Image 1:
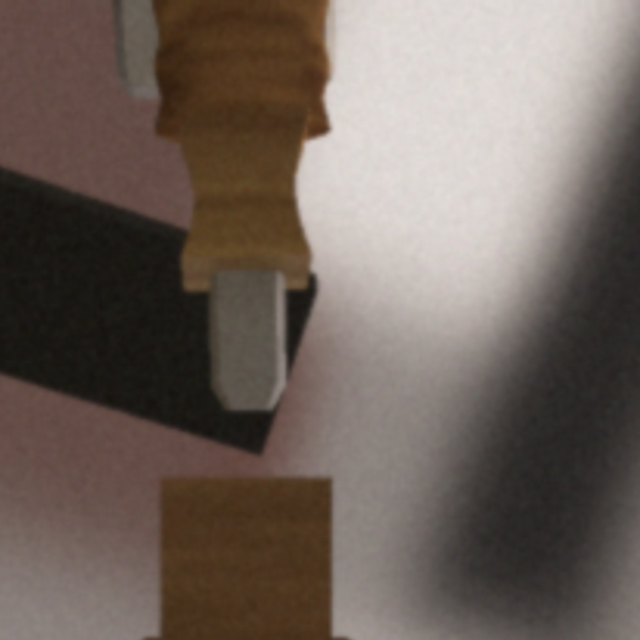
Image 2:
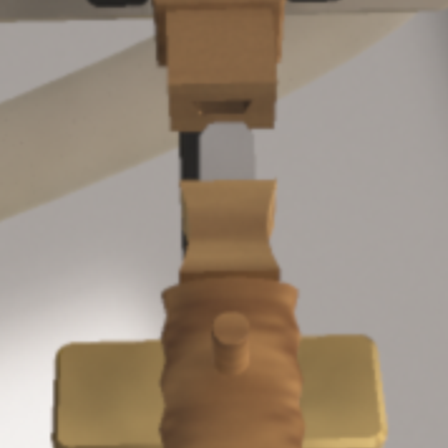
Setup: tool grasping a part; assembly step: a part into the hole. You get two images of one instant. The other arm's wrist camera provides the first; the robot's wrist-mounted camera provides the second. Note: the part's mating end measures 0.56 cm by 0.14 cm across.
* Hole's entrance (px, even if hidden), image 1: (246,487)
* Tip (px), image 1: (249,409)
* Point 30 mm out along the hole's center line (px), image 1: (246,66)
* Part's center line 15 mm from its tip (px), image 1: (244,206)
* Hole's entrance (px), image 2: (222,107)
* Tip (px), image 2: (226,125)
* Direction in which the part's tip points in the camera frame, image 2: [-0.01, -0.90, 0.43]
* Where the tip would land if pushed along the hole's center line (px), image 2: (224,78)
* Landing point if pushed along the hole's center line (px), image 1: (249,497)
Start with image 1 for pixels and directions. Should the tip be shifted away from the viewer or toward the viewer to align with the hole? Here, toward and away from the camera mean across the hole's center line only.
Toward
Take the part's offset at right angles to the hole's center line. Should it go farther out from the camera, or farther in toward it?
Farther in toward the camera, 4.3 mm.
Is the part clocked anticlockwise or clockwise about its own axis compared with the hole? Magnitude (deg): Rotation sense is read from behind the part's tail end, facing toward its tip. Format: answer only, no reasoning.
1 degree anticlockwise
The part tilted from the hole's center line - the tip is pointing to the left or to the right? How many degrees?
1 degree right
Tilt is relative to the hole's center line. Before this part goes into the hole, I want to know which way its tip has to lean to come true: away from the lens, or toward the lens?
Toward the lens
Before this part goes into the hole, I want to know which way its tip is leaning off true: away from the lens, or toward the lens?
Away from the lens
